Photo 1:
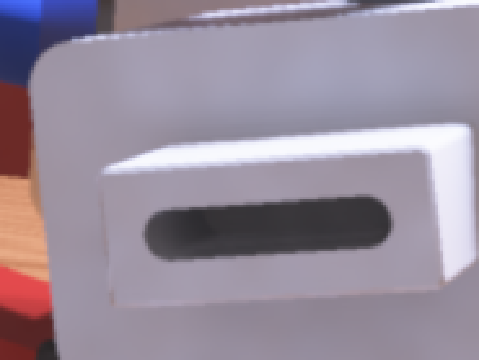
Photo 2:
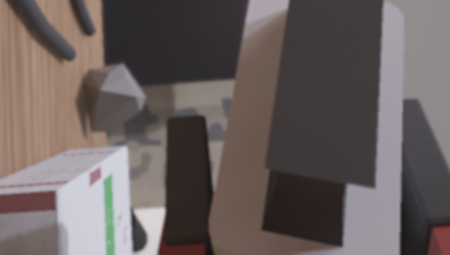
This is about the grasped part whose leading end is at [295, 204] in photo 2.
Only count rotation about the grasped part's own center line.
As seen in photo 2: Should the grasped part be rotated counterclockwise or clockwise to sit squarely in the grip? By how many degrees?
counterclockwise, 15°
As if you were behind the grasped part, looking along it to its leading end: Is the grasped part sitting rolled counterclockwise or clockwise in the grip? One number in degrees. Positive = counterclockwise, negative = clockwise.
-15
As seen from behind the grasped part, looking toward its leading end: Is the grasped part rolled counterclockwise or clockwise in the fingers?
clockwise
